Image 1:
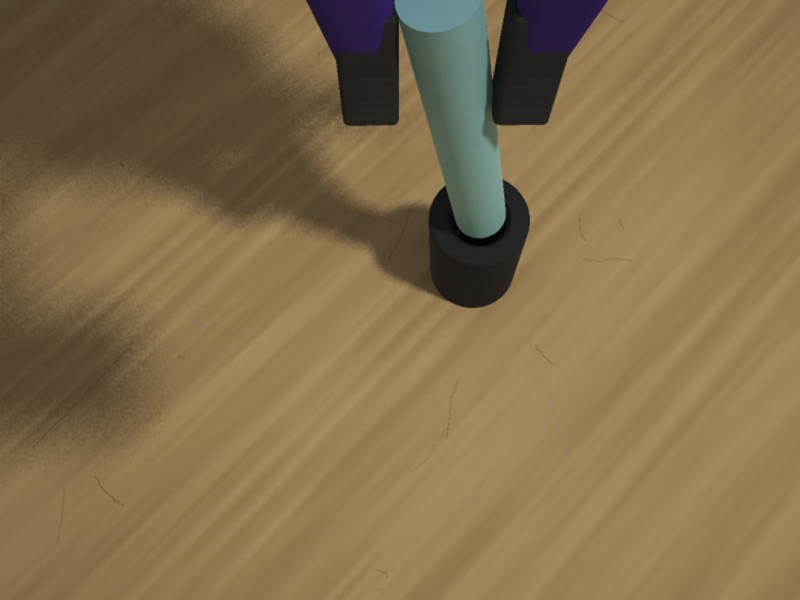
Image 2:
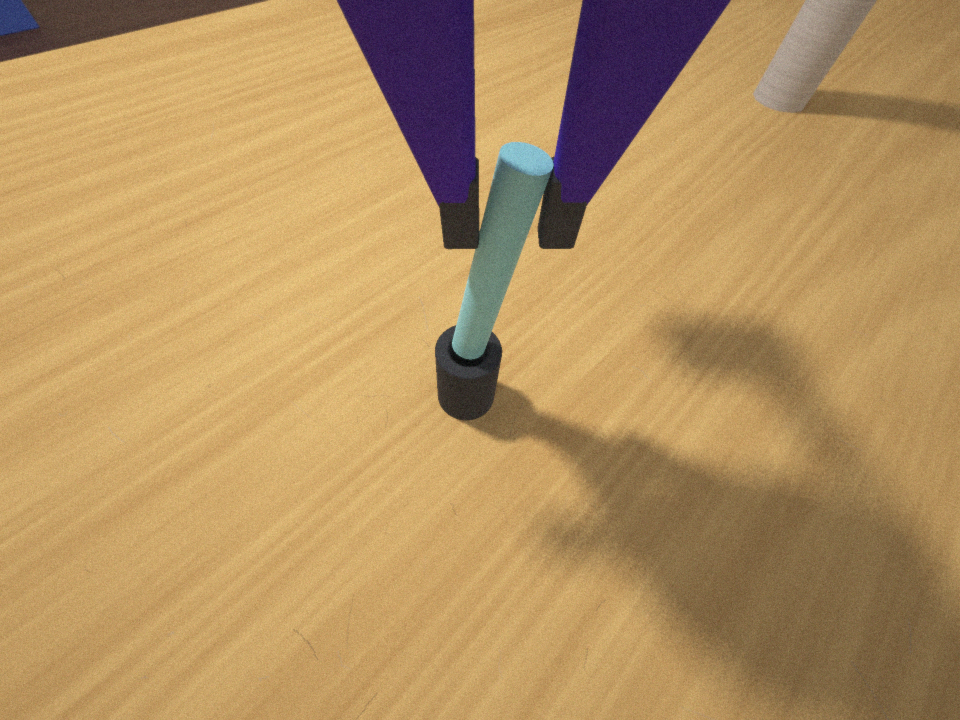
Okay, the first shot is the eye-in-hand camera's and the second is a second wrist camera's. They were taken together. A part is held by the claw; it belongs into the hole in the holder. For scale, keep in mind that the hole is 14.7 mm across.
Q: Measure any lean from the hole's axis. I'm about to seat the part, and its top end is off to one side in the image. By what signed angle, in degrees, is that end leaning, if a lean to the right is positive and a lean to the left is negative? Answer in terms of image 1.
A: -8°
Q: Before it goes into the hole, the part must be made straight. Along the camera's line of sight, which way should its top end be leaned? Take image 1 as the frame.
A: Away from the camera
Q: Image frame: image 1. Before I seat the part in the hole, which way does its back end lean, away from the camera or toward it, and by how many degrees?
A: Toward the camera, by 2 degrees.
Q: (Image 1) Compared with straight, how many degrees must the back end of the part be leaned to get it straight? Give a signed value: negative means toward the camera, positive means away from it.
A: +2°
